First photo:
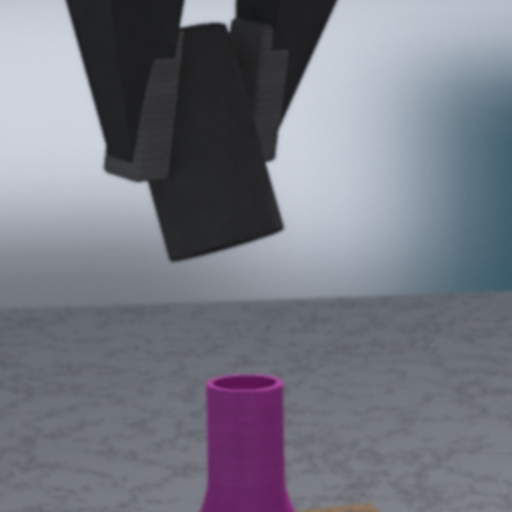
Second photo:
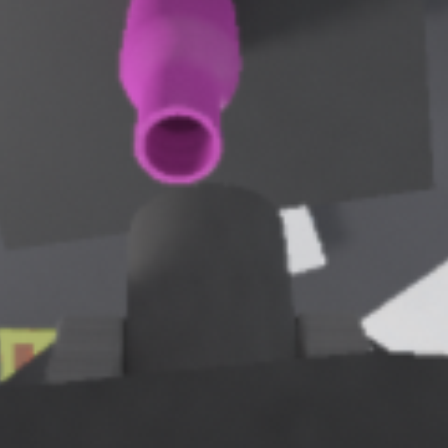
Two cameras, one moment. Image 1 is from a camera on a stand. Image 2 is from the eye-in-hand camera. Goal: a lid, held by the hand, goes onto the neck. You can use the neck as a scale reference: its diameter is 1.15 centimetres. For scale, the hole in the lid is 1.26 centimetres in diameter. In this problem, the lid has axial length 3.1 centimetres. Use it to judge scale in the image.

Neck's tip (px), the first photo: [244, 382]
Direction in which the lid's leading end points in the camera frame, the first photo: [0.28, 0.95, -0.12]
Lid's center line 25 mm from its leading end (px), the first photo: [181, 82]
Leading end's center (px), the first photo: [227, 246]
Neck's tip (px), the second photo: [178, 146]
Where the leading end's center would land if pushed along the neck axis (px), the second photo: [205, 145]
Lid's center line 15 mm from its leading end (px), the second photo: [211, 350]
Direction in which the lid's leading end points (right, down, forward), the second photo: [-0.04, -0.70, 0.71]
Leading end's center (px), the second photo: [207, 232]
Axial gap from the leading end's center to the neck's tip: 21 mm
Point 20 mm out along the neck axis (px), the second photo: [176, 229]
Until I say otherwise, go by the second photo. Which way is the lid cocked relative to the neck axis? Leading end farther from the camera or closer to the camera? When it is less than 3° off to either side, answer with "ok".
Closer
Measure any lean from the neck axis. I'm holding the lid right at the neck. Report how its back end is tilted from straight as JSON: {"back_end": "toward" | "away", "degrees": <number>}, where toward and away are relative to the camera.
{"back_end": "away", "degrees": 19}
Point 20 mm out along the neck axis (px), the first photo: [242, 248]
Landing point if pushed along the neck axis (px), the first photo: [230, 387]
